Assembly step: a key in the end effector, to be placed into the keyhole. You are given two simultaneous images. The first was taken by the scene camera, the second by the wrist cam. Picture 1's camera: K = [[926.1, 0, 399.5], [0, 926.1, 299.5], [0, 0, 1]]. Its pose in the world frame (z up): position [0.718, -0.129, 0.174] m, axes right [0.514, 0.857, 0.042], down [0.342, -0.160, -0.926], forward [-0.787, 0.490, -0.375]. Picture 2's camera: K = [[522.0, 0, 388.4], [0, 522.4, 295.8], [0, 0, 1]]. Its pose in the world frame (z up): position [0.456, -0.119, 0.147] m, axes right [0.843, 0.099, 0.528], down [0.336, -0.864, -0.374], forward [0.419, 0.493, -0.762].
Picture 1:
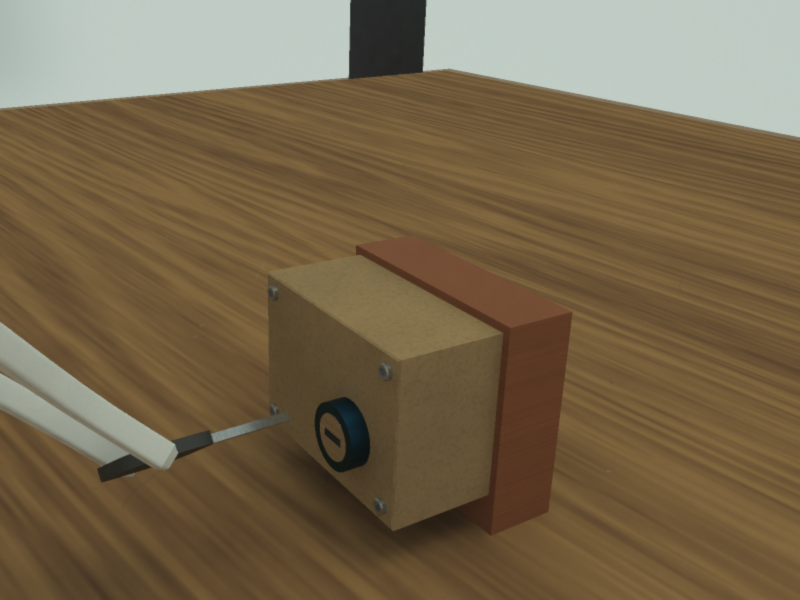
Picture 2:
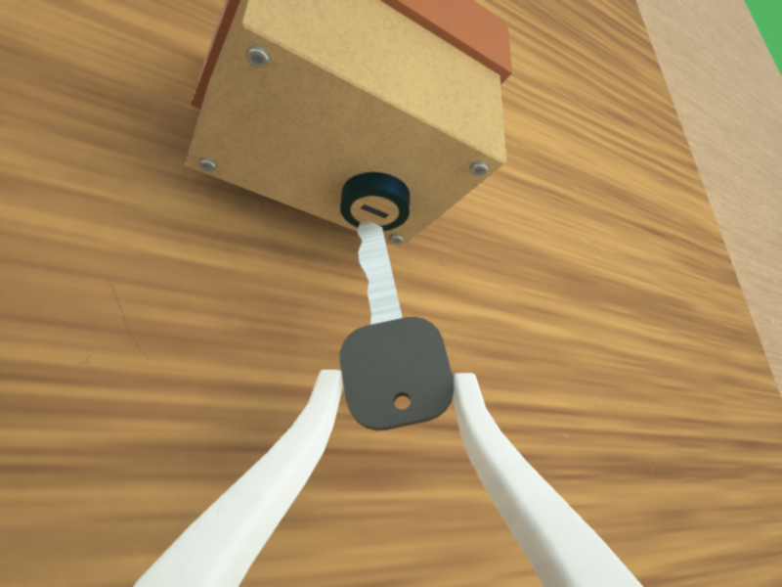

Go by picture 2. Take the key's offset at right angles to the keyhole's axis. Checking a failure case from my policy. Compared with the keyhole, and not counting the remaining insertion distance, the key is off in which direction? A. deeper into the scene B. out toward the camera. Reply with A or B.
B

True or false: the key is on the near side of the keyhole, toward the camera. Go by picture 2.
True

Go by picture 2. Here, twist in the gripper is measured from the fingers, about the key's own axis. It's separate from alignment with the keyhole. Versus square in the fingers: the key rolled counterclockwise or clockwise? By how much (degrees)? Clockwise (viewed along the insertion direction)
Counterclockwise, 4°

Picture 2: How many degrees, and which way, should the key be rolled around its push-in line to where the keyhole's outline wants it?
37° clockwise.

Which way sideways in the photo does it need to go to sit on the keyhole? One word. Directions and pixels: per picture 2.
right

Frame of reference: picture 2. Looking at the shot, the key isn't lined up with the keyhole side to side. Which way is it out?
Left
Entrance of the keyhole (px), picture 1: x=332, y=437
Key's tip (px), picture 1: x=287, y=416
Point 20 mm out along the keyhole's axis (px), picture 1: x=270, y=456
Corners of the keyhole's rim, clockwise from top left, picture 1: x=324, y=426, x=340, y=440, x=340, y=448, x=324, y=434
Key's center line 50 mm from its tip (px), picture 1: x=133, y=463
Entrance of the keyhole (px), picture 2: x=374, y=211
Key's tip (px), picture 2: x=365, y=224
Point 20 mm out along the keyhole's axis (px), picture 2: x=370, y=268
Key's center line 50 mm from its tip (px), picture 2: x=401, y=398
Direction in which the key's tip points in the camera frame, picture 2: [-0.19, -0.87, 0.45]
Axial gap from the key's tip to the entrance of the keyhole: 11.3 mm
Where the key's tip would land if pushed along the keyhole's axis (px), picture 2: x=367, y=191
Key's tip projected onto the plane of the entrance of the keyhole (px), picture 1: x=321, y=407

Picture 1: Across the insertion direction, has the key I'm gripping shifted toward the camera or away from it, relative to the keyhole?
It has shifted away from the camera.

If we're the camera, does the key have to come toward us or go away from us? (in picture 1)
toward us
